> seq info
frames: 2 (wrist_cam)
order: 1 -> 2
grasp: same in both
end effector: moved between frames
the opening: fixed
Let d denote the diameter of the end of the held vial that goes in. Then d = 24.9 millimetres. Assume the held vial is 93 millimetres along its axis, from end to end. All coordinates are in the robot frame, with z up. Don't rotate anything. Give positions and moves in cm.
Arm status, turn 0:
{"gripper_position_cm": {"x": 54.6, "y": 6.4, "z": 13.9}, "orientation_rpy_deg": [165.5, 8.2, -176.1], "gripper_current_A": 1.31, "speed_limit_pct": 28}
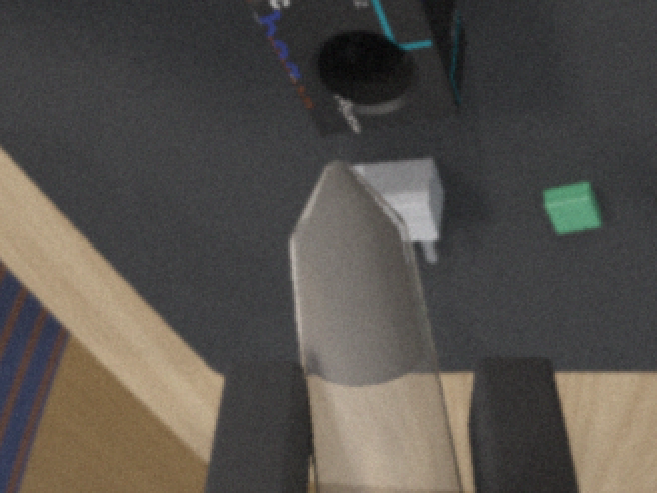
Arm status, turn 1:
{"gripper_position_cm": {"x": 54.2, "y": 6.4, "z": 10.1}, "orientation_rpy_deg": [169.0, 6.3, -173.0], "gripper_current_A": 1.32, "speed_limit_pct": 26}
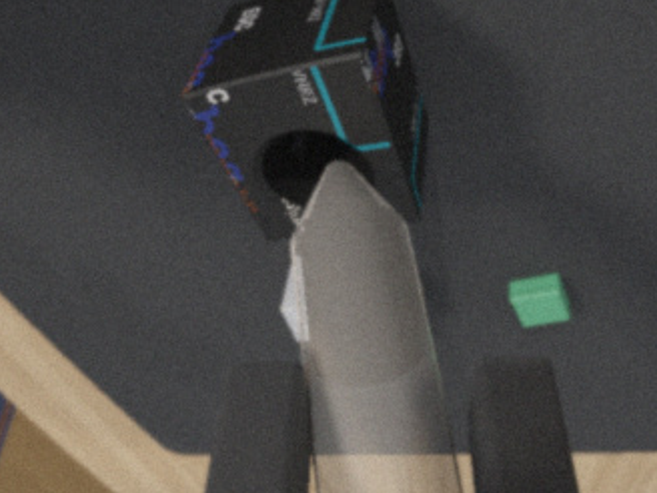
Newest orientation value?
[169.0, 6.3, -173.0]

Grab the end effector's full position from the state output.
{"x": 54.2, "y": 6.4, "z": 10.1}
